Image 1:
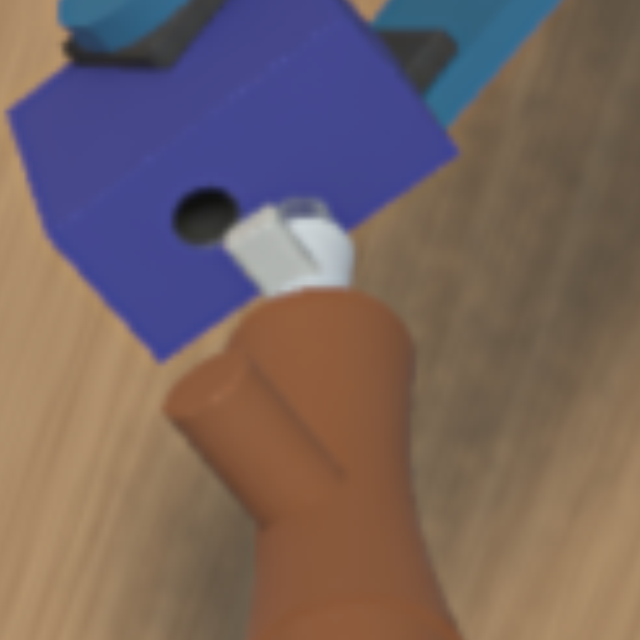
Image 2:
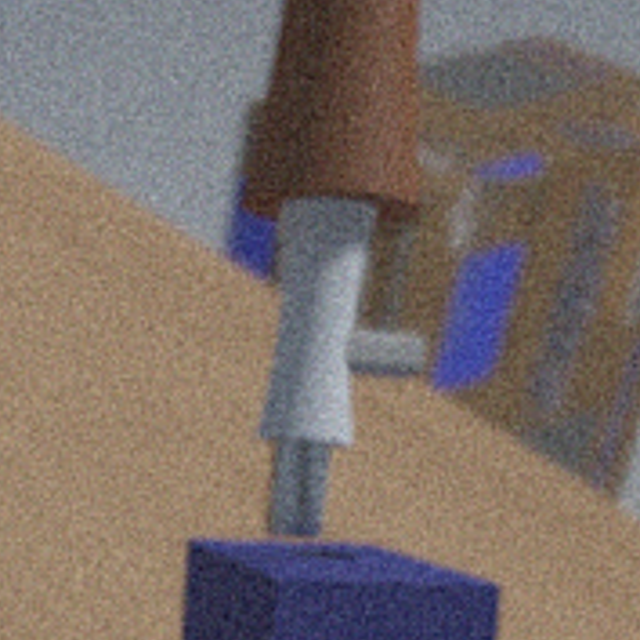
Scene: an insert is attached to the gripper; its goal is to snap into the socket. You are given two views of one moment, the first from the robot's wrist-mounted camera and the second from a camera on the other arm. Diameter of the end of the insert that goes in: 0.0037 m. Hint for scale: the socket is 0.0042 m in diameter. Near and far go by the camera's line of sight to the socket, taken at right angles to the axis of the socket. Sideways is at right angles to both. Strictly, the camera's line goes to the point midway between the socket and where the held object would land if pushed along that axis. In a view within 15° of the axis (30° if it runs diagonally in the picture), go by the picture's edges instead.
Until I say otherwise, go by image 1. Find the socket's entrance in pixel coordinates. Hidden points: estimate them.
[205, 217]
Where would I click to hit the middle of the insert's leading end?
[300, 220]
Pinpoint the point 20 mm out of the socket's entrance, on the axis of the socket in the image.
[264, 345]
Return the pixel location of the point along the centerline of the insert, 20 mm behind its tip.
[316, 357]
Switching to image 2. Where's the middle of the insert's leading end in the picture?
[291, 535]
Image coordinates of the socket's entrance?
[324, 554]
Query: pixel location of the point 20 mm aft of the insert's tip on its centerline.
[325, 230]
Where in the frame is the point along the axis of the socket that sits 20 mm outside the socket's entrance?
[345, 253]
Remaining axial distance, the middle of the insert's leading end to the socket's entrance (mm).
1.6 mm
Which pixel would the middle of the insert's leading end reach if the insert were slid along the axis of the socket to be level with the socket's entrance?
[290, 560]
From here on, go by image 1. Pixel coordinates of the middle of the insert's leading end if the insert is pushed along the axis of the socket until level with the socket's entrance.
[295, 211]
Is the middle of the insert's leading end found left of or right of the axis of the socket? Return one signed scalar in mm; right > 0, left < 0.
+5.2
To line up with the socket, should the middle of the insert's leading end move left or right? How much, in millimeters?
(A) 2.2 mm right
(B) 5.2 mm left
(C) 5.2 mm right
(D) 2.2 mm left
B
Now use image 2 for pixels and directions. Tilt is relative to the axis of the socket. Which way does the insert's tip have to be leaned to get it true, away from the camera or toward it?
Away
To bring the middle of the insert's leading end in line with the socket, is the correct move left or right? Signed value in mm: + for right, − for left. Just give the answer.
+2.1
